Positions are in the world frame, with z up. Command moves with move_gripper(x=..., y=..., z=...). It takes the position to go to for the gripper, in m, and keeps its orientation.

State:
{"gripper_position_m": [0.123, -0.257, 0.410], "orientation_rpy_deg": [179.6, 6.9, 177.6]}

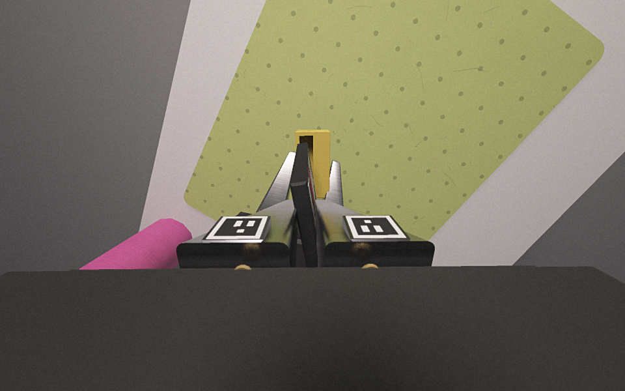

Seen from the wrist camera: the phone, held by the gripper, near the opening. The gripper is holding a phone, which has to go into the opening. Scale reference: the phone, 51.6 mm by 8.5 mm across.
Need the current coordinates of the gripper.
[0.123, -0.257, 0.410]
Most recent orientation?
[179.6, 6.9, 177.6]
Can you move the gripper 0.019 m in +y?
move_gripper(x=0.123, y=-0.238, z=0.410)
